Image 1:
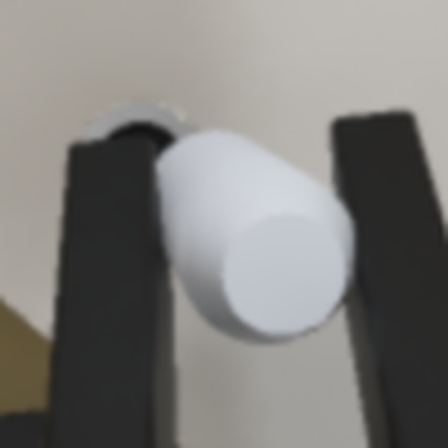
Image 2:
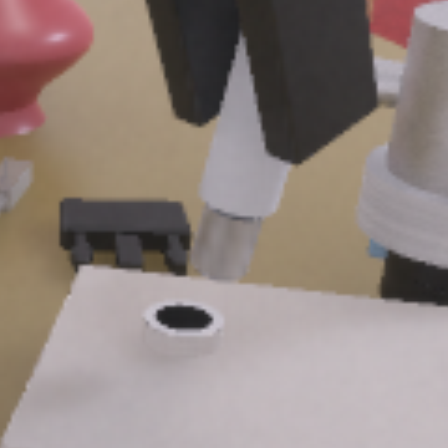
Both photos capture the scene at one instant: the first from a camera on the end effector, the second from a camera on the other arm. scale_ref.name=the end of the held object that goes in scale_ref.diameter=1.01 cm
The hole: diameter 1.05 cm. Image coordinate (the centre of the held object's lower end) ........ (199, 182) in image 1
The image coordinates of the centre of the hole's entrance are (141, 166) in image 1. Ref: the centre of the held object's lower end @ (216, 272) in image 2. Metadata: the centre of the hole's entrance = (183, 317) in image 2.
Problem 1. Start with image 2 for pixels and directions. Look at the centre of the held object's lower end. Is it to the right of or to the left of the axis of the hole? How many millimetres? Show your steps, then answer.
Tip at (216, 272), hole at (183, 317)
Gap along the axis ≈ 11.9 mm
Pushed straight in, it lands at (208, 332)
Its miss has a component of 26.5 px to the right
Scale that way ≈ 5.58 px/mm
Offset = 26.5 / 5.58 = 4.7 mm
Final answer: 4.7 mm right
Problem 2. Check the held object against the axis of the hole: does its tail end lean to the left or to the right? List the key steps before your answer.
Tip at (216, 272)
20 mm back along its center line: (247, 166)
If it were straight, that would be at (229, 162)
The difference has a component of 17.6 px to the right
At about 6.17 px/mm, that's 17.6 / 6.17 = 2.9 mm
Its tail end leans asin(2.9 / 20) = 8° that way, so its tip points to the left
Final answer: Right
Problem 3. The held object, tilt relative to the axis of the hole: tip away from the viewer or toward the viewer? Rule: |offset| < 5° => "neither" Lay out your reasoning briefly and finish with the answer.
If it were straight, the held object would be seen about 66° from end-on
It's seen about 64° from end-on
Its tail end leans 66 - 64 = 2° toward the viewer, so its tip points away from the viewer
Final answer: neither
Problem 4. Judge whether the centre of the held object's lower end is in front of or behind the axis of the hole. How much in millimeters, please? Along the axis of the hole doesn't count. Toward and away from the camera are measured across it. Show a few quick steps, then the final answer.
Tip at (216, 272), hole at (183, 317)
Gap along the axis ≈ 11.9 mm
Pushed straight in, it lands at (208, 332)
Its miss has a component of 11.7 px toward the viewer
Scale that way ≈ 2.47 px/mm
Offset = 11.7 / 2.47 = 4.7 mm
Final answer: 4.7 mm in front
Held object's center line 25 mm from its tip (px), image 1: (230, 215)
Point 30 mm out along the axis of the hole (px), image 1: (125, 229)
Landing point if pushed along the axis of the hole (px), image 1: (200, 160)
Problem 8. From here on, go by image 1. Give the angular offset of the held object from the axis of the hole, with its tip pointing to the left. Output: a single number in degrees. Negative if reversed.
7
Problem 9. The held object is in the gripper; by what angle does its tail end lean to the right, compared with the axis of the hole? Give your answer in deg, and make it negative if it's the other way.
7
